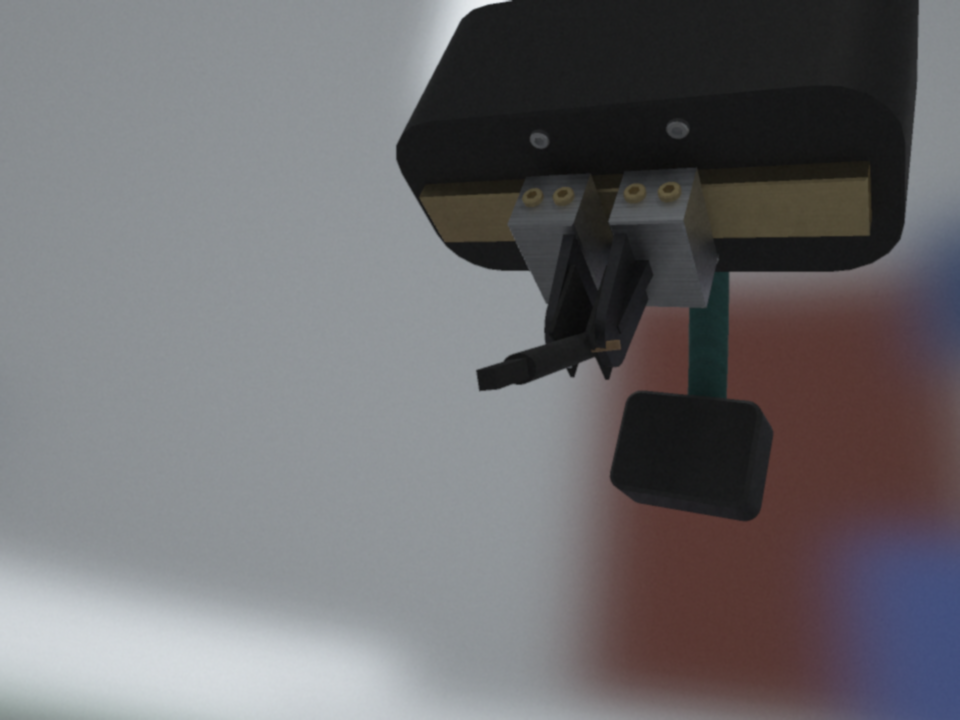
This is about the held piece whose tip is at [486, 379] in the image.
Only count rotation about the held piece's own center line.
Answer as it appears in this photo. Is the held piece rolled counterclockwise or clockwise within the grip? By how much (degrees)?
counterclockwise, 8.5°
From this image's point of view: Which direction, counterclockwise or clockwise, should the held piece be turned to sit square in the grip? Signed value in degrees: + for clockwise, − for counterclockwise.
+8.5
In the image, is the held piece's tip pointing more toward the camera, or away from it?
toward
